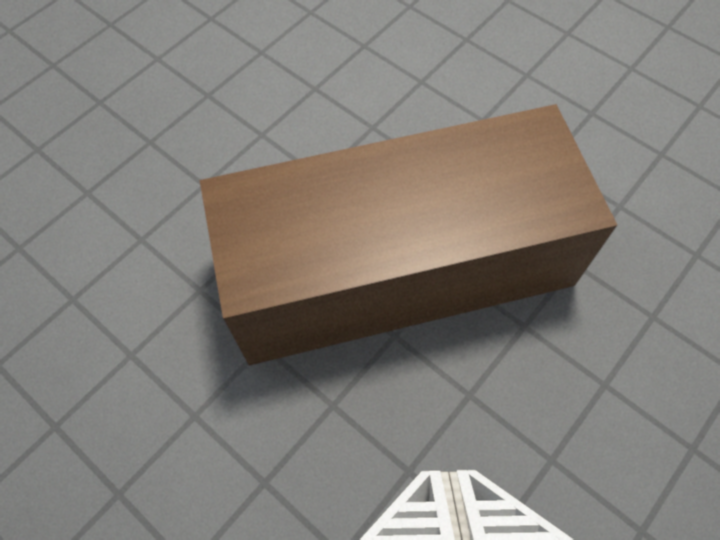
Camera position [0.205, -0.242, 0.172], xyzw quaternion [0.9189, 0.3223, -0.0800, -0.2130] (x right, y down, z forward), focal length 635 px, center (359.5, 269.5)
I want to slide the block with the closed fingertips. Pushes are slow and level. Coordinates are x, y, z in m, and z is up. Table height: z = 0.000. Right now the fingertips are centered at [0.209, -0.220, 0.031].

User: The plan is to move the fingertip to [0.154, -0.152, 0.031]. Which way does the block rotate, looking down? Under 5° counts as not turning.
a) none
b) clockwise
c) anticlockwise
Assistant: c

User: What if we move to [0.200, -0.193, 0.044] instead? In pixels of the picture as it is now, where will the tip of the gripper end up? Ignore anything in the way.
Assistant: [494, 364]

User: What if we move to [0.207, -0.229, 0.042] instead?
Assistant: [416, 534]

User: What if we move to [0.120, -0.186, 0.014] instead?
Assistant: [258, 212]

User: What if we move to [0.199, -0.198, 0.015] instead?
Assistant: [458, 411]
